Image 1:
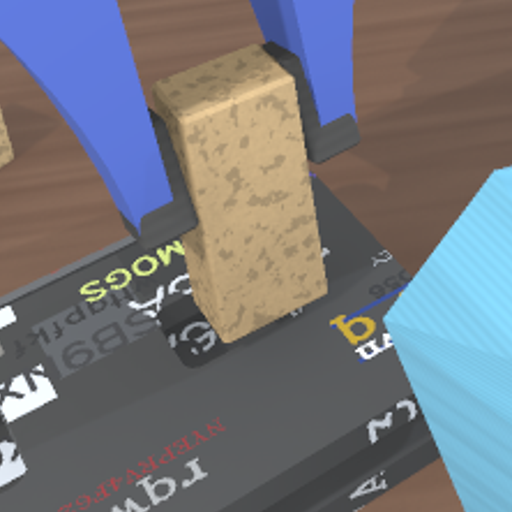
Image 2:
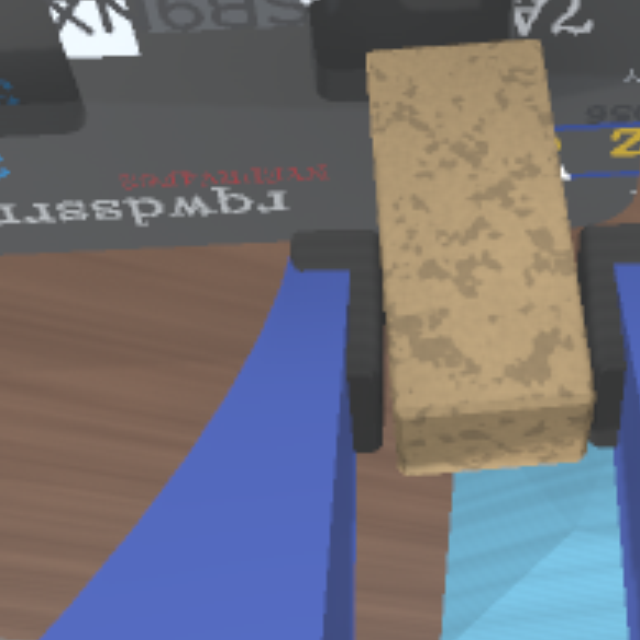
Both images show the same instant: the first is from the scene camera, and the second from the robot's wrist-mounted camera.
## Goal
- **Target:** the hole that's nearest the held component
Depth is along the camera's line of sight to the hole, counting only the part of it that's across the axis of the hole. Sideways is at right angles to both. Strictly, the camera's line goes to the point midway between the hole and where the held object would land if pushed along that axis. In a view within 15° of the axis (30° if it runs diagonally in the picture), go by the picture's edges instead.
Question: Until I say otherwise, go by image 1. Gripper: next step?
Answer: Shift the held component 4.5 mm left and 2.1 mm to the far side. Then guide it straight in.

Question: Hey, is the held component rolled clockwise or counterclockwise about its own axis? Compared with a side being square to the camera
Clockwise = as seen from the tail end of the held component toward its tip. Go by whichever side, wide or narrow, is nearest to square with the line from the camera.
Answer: counterclockwise
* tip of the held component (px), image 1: x=261, y=298
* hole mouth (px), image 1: x=231, y=309
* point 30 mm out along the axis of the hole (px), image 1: x=192, y=145
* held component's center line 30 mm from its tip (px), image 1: x=230, y=128
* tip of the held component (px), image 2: x=453, y=82
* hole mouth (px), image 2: x=412, y=48
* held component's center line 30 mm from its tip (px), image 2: x=484, y=354
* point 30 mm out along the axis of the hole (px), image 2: x=425, y=320
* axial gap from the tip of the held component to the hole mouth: 1.9 mm
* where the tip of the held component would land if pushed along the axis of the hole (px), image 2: x=452, y=67
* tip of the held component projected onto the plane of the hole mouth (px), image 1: x=263, y=308
